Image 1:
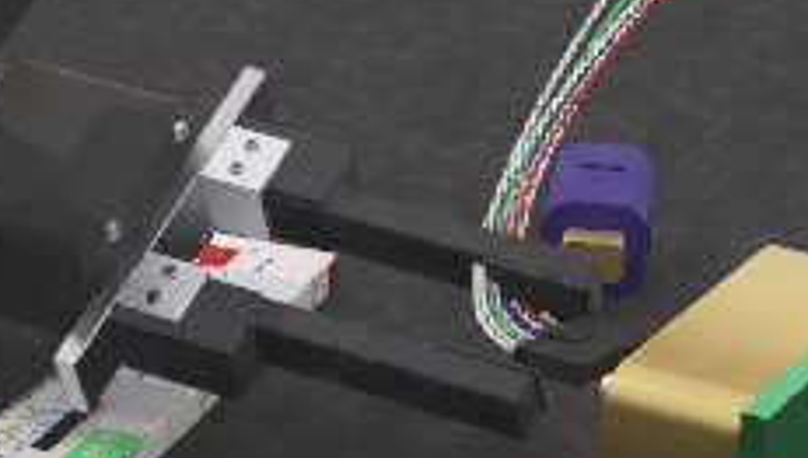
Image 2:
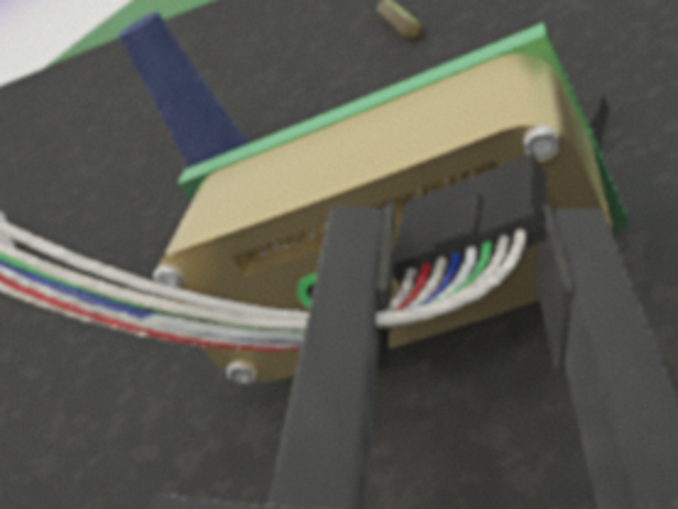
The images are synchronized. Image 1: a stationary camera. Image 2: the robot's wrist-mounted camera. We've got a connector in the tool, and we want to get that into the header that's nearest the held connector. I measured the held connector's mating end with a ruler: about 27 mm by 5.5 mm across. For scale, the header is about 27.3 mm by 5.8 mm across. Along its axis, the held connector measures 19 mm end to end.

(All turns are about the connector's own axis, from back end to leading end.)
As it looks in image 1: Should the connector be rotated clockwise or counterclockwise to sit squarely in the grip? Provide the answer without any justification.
counterclockwise

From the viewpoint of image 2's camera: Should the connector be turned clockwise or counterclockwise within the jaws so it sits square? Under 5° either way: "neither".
clockwise
